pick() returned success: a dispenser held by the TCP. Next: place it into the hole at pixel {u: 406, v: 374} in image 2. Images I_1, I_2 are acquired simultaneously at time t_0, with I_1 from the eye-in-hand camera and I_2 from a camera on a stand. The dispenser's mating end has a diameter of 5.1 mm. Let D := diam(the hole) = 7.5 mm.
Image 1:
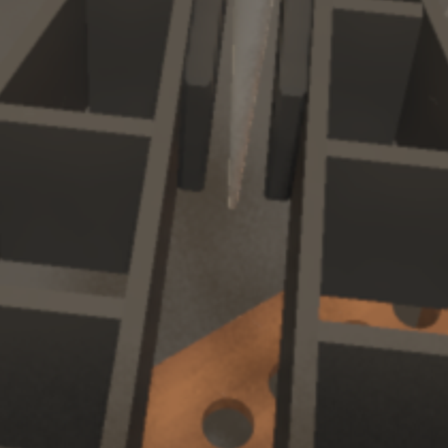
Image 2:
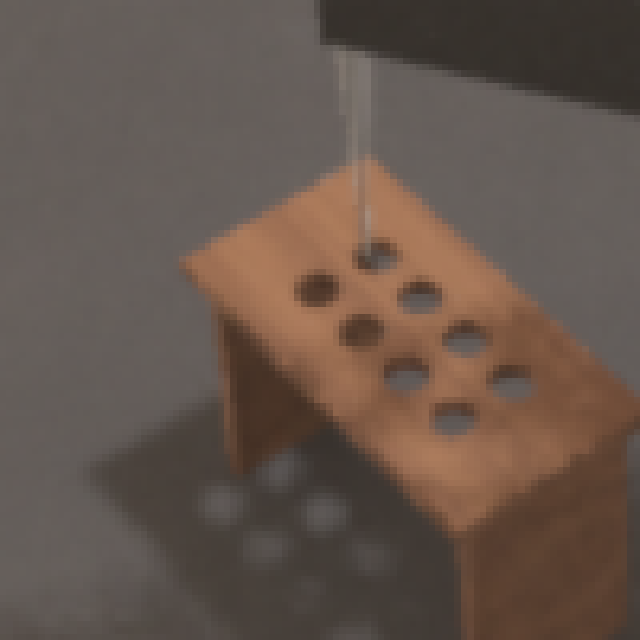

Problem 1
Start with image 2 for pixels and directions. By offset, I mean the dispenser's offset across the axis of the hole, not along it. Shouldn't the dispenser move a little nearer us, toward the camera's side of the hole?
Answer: No

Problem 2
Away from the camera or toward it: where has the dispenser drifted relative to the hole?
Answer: Toward it

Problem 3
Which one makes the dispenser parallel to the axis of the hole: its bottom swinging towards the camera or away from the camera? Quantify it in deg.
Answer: 0°

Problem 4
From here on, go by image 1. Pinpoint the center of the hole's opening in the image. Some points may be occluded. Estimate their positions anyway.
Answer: [293, 382]

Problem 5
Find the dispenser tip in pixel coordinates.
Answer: [232, 206]

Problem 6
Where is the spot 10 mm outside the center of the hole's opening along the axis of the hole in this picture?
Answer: [300, 348]

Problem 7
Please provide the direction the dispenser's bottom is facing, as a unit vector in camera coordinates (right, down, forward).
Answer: [-0.06, 0.73, 0.68]

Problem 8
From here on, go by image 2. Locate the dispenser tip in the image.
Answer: [366, 256]

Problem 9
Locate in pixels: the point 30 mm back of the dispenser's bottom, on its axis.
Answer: [355, 102]

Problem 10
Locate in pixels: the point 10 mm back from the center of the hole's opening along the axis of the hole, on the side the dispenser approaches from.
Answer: [403, 329]

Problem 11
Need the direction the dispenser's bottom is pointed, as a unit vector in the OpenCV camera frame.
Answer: [0.07, 0.73, 0.68]

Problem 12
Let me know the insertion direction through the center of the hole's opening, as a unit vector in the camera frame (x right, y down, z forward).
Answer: [0.07, 0.73, 0.68]

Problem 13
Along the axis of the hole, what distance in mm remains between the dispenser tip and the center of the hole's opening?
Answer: 37.4 mm

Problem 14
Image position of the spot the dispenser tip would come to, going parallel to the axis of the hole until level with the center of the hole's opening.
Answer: [379, 431]

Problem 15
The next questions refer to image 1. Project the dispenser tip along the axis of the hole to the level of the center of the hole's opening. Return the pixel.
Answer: [217, 348]

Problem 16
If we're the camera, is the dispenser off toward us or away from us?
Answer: away from us
